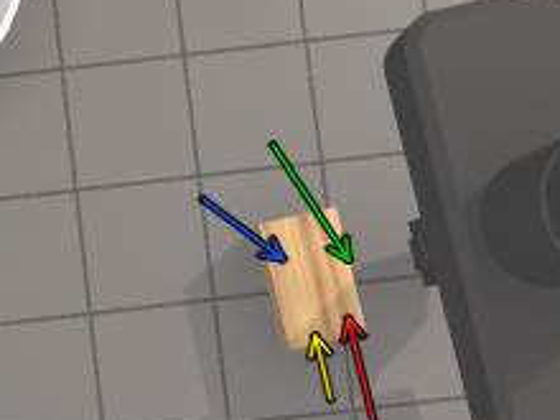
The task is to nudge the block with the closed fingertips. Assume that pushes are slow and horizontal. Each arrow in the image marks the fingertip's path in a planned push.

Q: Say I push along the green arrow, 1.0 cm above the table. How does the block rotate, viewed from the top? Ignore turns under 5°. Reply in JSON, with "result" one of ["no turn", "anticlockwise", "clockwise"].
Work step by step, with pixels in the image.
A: The push goes from (272, 144) to (348, 259).
In the image, it goes mostly down.
The center of mass is at (308, 279).
The push's line passes right of the center of mass.
Pushing down, right of the center of mass, turns it clockwise.
Answer: {"result": "clockwise"}
